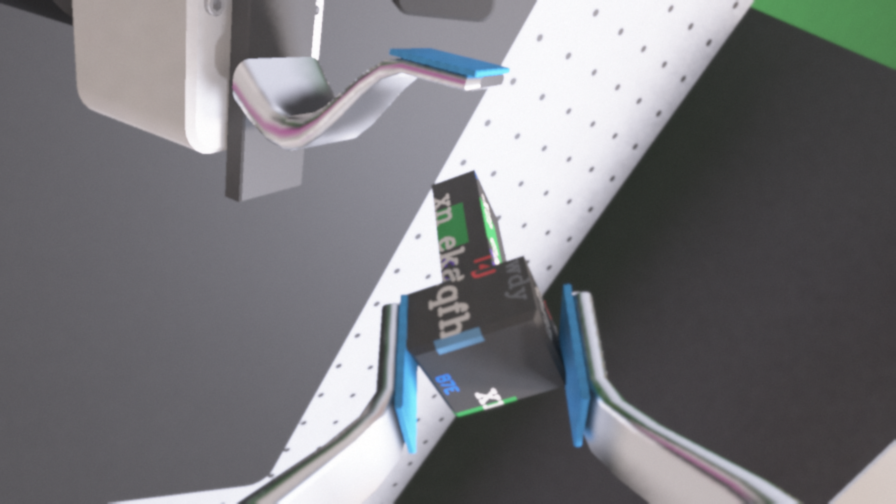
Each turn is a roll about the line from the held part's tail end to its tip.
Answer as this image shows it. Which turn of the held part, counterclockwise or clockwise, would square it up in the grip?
clockwise
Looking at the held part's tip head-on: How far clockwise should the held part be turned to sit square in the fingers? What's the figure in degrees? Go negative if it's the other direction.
-16.7
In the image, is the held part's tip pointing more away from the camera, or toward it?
away
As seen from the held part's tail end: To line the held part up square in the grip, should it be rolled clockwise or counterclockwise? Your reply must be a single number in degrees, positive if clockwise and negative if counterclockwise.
16.7
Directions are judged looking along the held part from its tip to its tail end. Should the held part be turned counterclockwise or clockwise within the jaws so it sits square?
counterclockwise
